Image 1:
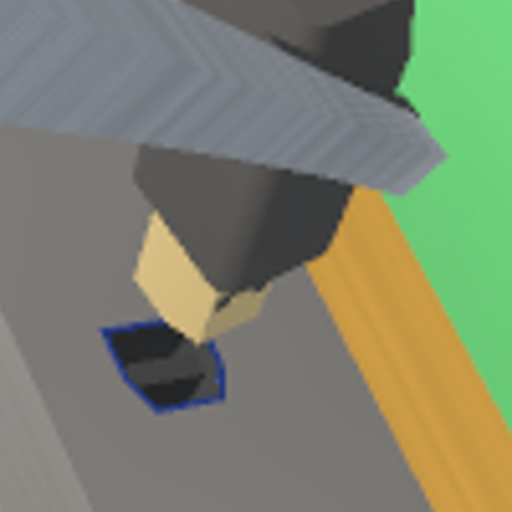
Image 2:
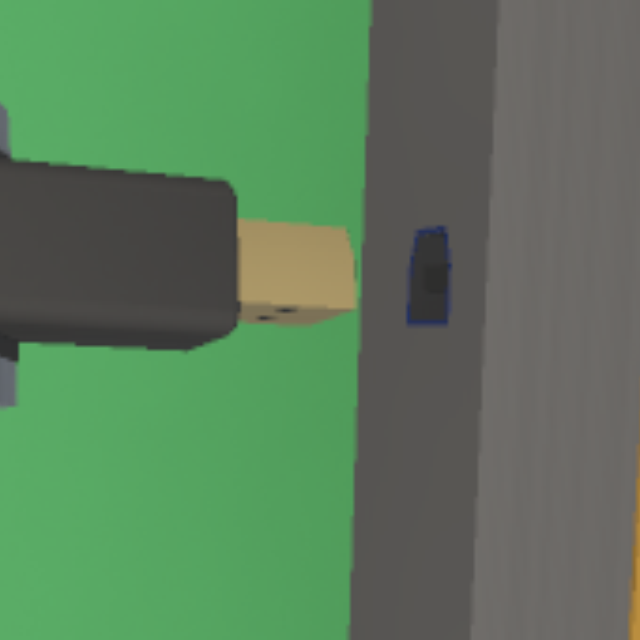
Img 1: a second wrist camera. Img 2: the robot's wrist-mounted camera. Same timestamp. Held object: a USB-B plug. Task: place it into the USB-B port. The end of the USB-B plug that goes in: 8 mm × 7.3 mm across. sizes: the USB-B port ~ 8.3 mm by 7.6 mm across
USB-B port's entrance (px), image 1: (170, 363)
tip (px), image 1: (202, 295)
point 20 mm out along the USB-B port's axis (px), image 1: (257, 214)
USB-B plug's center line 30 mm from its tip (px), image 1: (282, 63)
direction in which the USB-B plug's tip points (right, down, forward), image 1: [-0.28, 0.46, 0.84]
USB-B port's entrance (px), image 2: (429, 277)
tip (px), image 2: (332, 277)
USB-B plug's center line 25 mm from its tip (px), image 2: (69, 257)
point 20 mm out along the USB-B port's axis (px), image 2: (213, 271)
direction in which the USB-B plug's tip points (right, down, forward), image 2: [0.91, -0.01, 0.42]
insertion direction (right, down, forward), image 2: [0.97, -0.02, 0.23]
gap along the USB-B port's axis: 9 mm
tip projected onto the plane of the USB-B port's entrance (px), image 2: (431, 279)
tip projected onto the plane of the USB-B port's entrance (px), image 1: (163, 362)
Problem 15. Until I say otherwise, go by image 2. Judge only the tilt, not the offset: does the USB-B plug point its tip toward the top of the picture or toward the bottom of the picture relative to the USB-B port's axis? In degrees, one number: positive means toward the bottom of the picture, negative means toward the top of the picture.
2
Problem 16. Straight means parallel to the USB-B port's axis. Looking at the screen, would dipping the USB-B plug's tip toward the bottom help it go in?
No
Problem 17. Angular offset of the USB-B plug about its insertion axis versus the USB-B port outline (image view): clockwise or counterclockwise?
counterclockwise
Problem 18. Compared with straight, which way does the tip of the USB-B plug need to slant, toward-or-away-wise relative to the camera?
Toward the camera
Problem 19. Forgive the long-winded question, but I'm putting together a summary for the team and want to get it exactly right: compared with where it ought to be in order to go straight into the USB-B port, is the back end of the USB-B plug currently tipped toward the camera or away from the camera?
Toward
